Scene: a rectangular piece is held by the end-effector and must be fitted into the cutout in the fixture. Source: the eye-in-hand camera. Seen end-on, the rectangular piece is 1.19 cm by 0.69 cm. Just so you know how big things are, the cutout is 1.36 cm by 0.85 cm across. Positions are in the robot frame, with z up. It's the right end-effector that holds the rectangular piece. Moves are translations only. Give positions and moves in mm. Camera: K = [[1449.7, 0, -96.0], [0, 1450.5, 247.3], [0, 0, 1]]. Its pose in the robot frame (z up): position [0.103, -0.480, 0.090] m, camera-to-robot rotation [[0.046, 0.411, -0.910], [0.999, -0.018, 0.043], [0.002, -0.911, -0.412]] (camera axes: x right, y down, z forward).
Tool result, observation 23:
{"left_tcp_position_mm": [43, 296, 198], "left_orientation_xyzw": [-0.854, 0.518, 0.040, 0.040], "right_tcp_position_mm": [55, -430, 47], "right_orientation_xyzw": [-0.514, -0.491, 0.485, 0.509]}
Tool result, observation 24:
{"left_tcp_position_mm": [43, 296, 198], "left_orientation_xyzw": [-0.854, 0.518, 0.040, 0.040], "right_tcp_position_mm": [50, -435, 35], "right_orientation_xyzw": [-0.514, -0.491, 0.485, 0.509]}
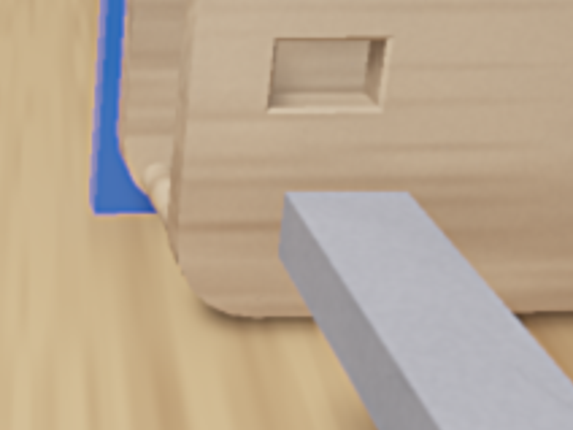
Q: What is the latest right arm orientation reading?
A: [-0.514, -0.491, 0.485, 0.509]
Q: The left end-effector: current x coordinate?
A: 43 mm
